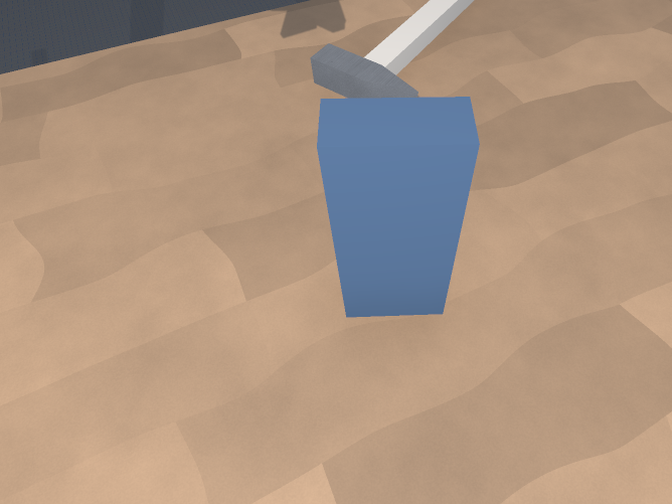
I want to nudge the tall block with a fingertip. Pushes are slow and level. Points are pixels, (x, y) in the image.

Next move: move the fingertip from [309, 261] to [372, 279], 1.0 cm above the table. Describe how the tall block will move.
It slides along with almost no turn.
